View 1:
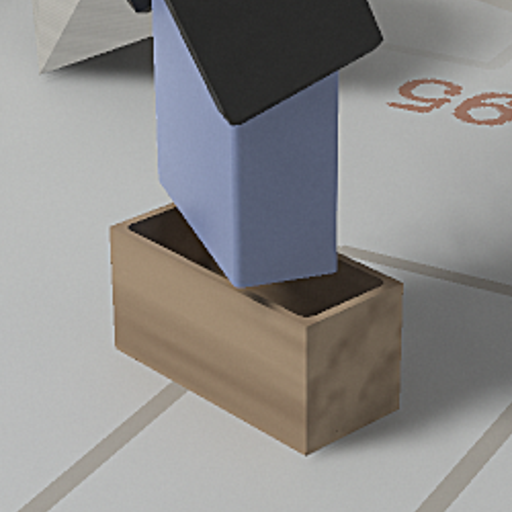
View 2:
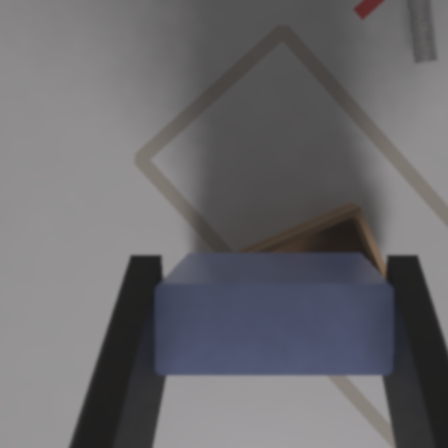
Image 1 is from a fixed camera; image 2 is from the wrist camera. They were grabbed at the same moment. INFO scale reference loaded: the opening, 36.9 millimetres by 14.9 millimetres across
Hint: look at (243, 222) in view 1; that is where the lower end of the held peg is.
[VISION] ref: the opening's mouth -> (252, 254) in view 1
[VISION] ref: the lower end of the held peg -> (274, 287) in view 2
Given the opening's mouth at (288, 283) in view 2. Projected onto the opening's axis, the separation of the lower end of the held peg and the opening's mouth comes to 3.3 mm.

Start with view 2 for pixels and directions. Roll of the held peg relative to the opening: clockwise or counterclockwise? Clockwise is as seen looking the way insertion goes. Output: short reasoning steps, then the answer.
Across its leading end, its midline runs from (185, 287) to (363, 287)
Matched to the opening, that would run from (192, 322) to (356, 251)
So it's rolled about 24° clockwise
Final answer: clockwise
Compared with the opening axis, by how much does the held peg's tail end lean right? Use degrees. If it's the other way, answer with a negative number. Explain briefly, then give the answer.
Leading end at (274, 287)
30 mm back along its center line: (274, 316)
If it were straight, that would be at (274, 315)
The difference has a component of 0.4 px left
At about 6.08 px/mm, that's 0.4 / 6.08 = 0.1 mm
Its tail end leans asin(0.1 / 30) = 0° that way
Final answer: 0
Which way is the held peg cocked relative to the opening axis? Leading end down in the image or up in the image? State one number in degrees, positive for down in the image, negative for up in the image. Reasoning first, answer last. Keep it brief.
Leading end at (274, 287)
30 mm back along its center line: (274, 316)
If it were straight, that would be at (274, 315)
The difference has a component of 0.2 px down in the image
At about 6.0 px/mm, that's 0.2 / 6.0 = 0.0 mm
Its tail end leans asin(0.0 / 30) = 0° that way
Final answer: 0
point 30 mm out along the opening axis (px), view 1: (250, 43)
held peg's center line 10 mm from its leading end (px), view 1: (242, 154)
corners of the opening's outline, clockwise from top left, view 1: (123, 226), (204, 195), (388, 282), (306, 319)
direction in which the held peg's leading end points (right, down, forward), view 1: [0.00, 0.87, 0.50]
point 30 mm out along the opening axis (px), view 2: (292, 310)
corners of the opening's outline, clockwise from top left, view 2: (192, 286), (356, 215), (385, 280), (221, 351)
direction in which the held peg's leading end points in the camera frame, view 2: [-0.01, -0.06, 1.00]
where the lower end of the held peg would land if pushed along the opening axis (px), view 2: (274, 284)
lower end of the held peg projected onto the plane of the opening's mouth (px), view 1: (243, 245)
